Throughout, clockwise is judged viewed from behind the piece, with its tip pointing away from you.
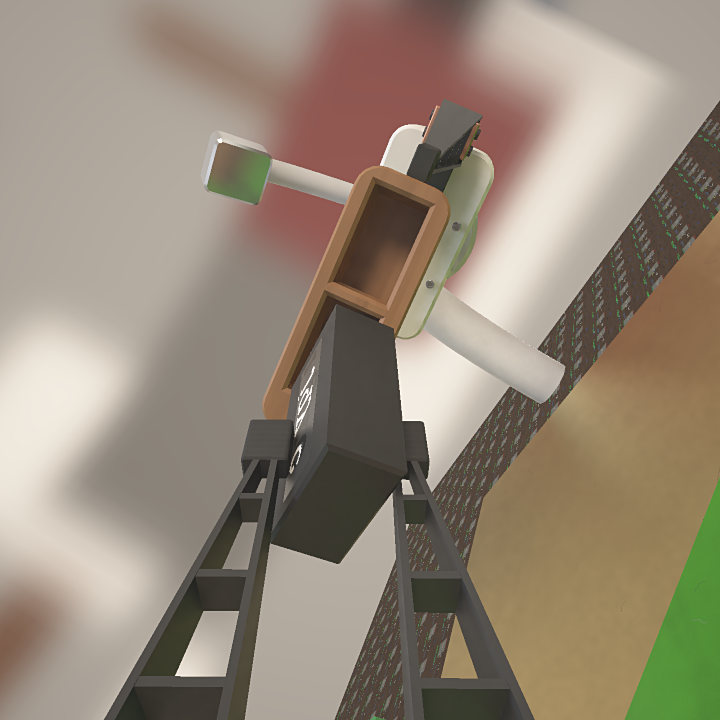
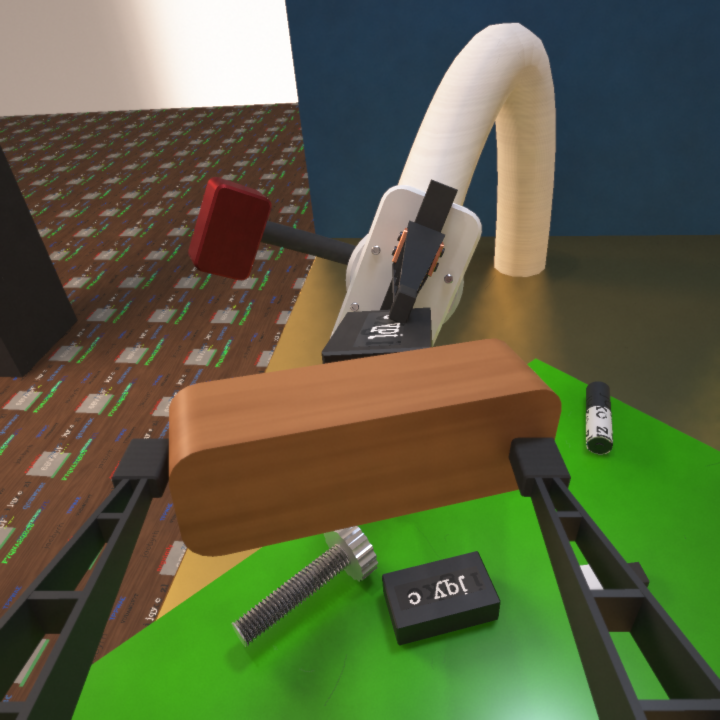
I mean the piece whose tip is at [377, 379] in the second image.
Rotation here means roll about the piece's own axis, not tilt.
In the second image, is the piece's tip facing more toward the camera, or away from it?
toward
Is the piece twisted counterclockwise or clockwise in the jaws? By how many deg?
clockwise, 25°
